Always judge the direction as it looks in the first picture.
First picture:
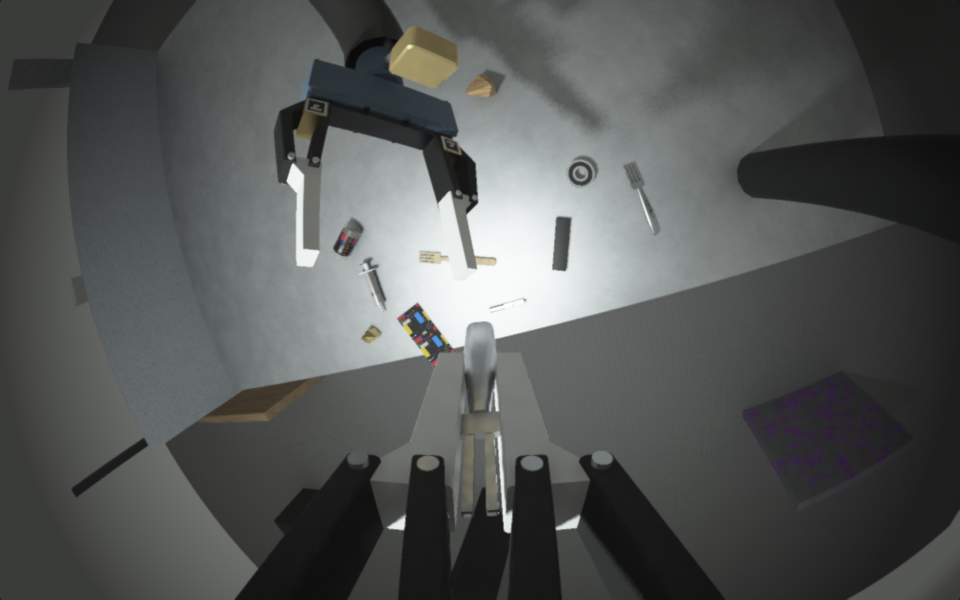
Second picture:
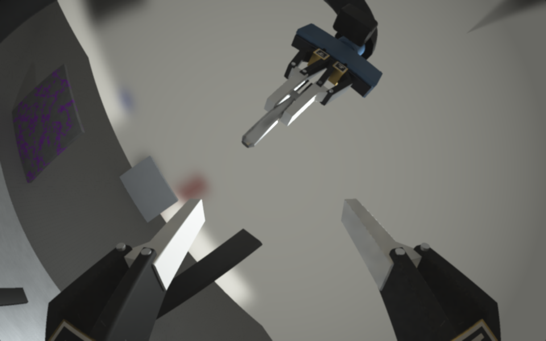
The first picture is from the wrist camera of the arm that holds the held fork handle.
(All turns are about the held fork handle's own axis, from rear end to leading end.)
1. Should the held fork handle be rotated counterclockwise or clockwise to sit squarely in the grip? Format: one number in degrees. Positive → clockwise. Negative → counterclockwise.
+6
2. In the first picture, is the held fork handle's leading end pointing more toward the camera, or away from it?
Away
